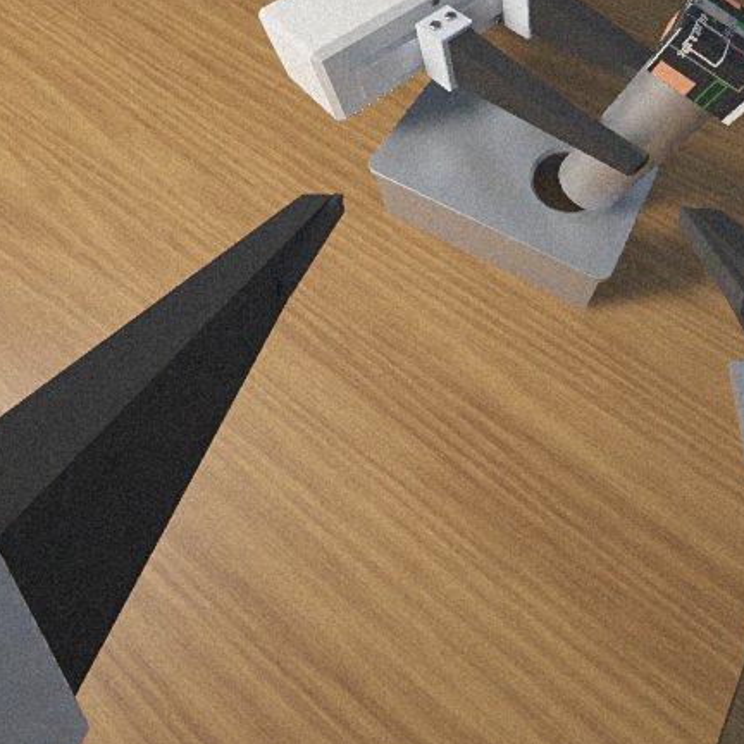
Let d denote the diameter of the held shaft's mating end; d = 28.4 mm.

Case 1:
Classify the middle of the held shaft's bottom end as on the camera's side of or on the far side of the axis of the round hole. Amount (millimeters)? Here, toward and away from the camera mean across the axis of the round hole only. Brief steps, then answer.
Tip at x=586, y=184, round hole at x=568, y=179
Gap along the axis ≈ 4.9 mm
Pushed straight in, it lands at x=584, y=189
Its miss has a component of 6.0 px towards the camera
Scale that way ≈ 1.88 px/mm
Offset = 6.0 / 1.88 = 3.2 mm
Answer: 3.2 mm to the camera's side
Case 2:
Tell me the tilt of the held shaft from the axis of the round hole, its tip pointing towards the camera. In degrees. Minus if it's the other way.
6
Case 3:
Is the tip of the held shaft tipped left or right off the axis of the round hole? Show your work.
Tip at x=586, y=184
50 mm back along its center line: x=652, y=116
If it were straight, that would be at x=610, y=111
The difference has a component of 42.4 px right
At about 2.82 px/mm, that's 42.4 / 2.82 = 15.0 mm
Its upper end leans asin(15.0 / 50) = 17° that way, so its tip points left
Answer: Left
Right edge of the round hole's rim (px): x=603, y=188
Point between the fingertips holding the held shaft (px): x=675, y=136
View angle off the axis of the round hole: 33 degrees
